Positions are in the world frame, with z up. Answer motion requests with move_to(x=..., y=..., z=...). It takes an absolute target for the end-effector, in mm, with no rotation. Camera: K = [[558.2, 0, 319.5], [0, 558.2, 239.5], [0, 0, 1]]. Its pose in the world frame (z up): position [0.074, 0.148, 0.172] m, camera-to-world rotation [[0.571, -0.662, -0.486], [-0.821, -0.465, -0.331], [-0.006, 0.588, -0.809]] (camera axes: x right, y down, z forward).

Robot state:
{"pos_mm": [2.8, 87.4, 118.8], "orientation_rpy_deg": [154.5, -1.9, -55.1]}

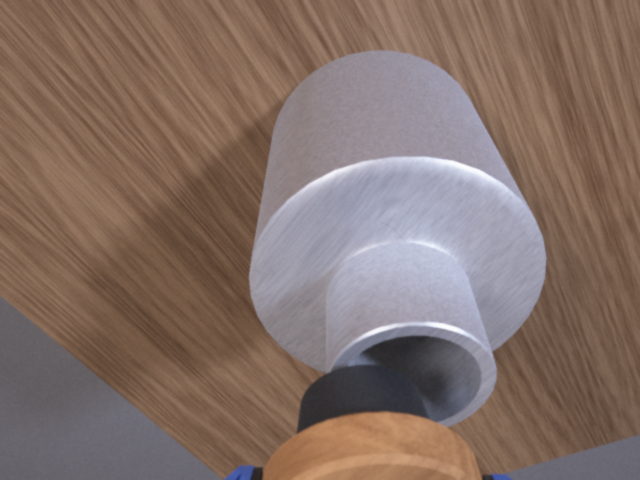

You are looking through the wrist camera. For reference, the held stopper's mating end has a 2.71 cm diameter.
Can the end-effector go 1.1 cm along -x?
move_to(x=-8.2, y=87.4, z=118.8)
